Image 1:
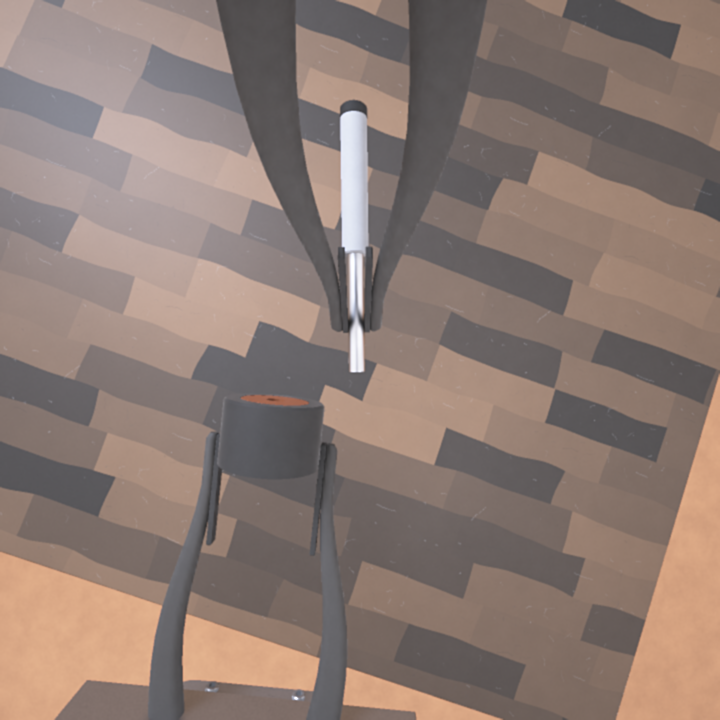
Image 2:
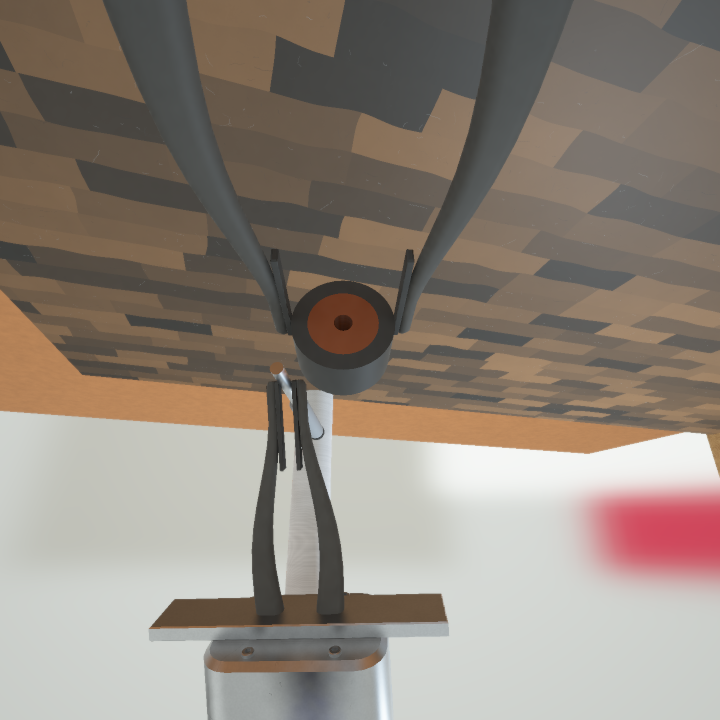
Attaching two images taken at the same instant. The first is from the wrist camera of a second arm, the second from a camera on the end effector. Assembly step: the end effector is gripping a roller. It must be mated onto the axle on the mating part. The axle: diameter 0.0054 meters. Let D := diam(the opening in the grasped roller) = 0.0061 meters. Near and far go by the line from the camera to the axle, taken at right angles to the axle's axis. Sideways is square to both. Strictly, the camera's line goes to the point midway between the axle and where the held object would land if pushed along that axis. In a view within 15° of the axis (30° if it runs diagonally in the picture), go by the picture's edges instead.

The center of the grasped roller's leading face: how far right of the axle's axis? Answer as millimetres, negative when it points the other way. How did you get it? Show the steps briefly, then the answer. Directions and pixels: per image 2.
Leading end at (343, 353), axle at (276, 368)
Gap along the axis ≈ 9.3 mm
Pushed straight on, it lands at (346, 364)
Its miss has a component of 65.2 px right
Scale that way ≈ 2.58 px/mm
Offset = 65.2 / 2.58 = 25.3 mm
Final answer: +25.3
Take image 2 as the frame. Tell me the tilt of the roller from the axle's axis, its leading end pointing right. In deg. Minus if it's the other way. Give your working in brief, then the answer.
Leading end at (343, 353)
20 mm back along its center line: (343, 325)
If it were straight, that would be at (336, 326)
The difference has a component of 6.7 px right
At about 3.06 px/mm, that's 6.7 / 3.06 = 2.2 mm
Its back end leans asin(2.2 / 20) = 6° that way, so its leading end points left
Final answer: -6
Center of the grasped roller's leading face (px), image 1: (275, 399)
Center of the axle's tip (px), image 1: (356, 371)
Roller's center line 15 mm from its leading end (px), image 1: (271, 443)
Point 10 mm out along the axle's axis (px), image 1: (357, 400)
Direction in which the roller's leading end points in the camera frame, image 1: [0.10, -0.99, -0.02]
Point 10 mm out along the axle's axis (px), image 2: (269, 356)
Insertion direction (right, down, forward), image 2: [0.08, 0.44, 0.89]
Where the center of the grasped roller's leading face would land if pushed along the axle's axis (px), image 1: (275, 372)
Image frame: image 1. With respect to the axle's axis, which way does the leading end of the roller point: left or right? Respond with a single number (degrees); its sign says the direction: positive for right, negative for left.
+7
